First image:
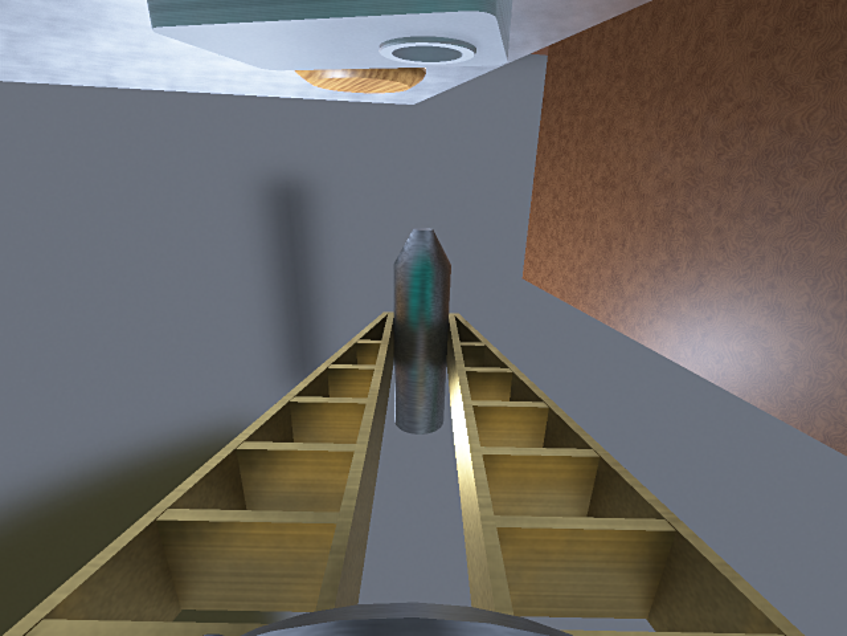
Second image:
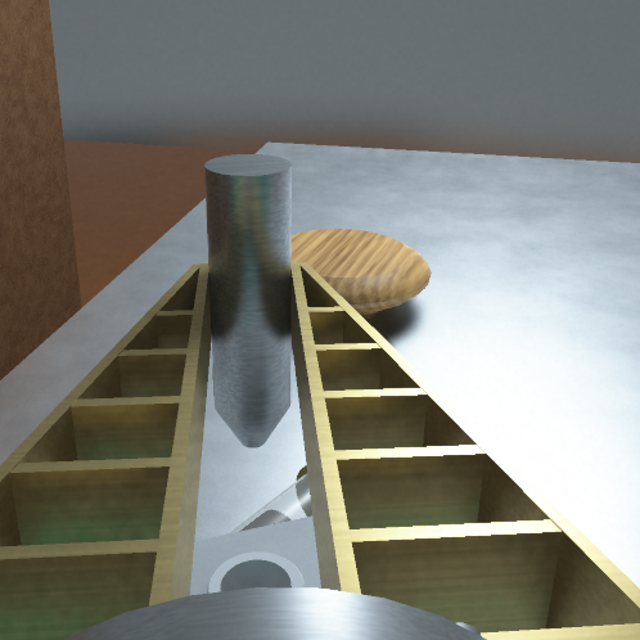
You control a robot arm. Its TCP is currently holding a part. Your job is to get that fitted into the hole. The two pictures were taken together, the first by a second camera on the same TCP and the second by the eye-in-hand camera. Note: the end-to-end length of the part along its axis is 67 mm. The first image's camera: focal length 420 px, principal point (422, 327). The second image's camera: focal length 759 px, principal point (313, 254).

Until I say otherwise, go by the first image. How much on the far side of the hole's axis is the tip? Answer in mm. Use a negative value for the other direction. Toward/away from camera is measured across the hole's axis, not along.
0.0
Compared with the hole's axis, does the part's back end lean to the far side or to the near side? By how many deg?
0°
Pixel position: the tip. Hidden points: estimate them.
(423, 229)
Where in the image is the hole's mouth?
(427, 54)
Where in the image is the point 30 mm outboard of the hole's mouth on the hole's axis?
(424, 176)
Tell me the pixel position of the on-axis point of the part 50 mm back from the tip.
(419, 376)
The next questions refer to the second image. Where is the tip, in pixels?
(253, 440)
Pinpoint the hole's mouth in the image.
(255, 585)
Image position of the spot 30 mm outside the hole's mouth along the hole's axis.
(254, 491)
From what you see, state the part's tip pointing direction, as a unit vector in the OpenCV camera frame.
[-0.01, 0.93, 0.36]
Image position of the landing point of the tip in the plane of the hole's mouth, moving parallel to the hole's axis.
(255, 585)
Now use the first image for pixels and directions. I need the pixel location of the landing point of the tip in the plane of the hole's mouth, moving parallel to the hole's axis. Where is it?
(427, 54)
